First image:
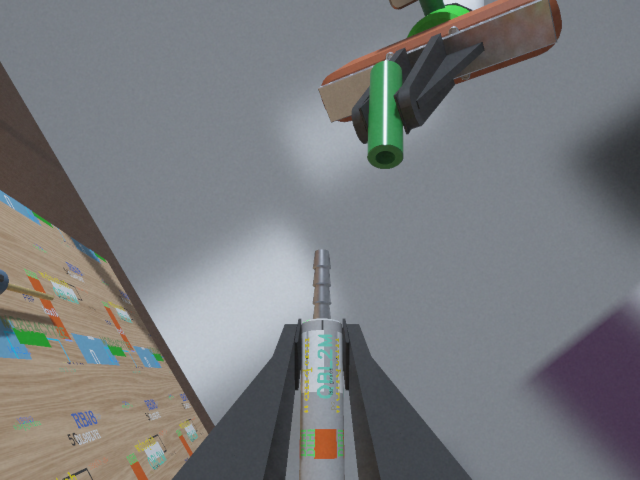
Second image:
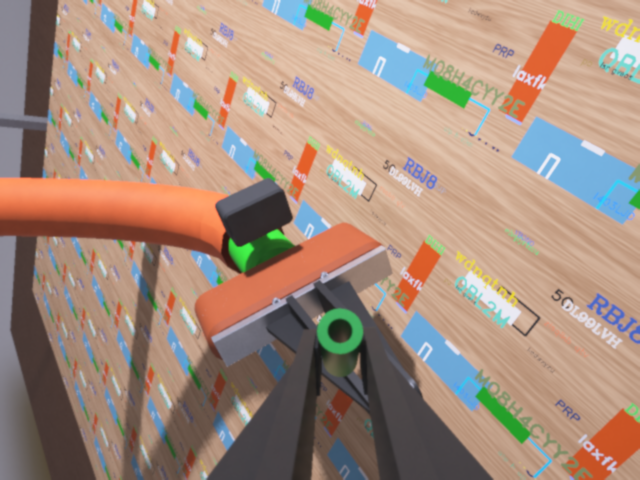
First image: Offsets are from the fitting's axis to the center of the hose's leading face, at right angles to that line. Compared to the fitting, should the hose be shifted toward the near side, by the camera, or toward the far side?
Toward the far side, 13.3 mm.

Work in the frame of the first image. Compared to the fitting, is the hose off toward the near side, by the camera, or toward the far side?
Toward the near side, 13.3 mm.

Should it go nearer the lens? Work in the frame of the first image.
No

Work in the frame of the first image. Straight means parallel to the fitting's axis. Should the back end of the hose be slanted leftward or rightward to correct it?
It should be slanted leftward.

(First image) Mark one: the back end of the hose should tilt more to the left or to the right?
left

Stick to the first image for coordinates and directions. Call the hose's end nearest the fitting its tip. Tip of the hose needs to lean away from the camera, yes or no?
Yes

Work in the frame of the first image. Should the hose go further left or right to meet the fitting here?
left
